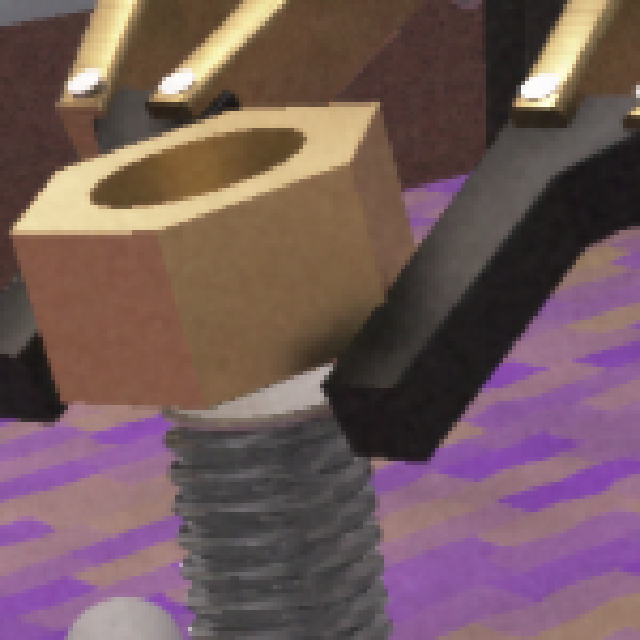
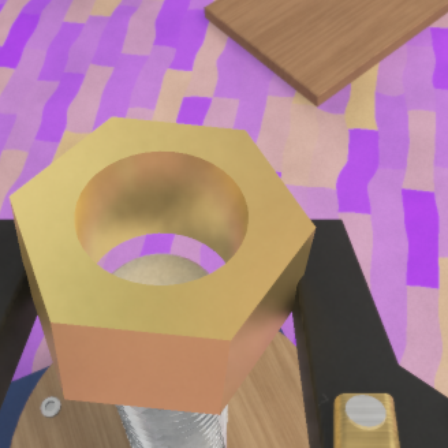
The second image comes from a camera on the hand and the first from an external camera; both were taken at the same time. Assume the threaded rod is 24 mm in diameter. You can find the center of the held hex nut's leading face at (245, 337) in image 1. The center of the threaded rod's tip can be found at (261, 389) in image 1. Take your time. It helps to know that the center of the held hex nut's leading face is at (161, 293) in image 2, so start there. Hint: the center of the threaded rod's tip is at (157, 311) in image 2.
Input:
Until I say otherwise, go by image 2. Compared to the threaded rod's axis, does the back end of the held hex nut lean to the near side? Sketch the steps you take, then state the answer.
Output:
Leading end at (161, 293)
20 mm back along its center line: (162, 213)
If it were straight, that would be at (150, 228)
The difference has a component of 13.3 px to the far side
At about 5.94 px/mm, that's 13.3 / 5.94 = 2.2 mm
Its back end leans asin(2.2 / 20) = 6° that way, so its leading end points to the near side
Answer: No
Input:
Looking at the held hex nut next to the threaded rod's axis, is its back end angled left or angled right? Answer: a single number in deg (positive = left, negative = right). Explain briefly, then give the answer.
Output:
Leading end at (161, 293)
20 mm back along its center line: (162, 213)
If it were straight, that would be at (150, 228)
The difference has a component of 14.9 px right
At about 7.06 px/mm, that's 14.9 / 7.06 = 2.1 mm
Its back end leans asin(2.1 / 20) = 6° that way, so its leading end points left
Answer: -6
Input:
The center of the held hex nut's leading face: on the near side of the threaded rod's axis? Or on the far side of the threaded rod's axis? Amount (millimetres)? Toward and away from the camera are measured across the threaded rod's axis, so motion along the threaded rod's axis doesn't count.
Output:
0.0 mm
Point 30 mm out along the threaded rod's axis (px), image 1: (229, 128)
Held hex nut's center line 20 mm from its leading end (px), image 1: (198, 170)
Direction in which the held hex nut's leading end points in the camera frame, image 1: [0.26, 0.91, 0.33]
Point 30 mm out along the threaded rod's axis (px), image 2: (139, 215)
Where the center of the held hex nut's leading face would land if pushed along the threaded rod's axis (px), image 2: (163, 309)
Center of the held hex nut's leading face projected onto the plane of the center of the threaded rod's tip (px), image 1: (251, 389)
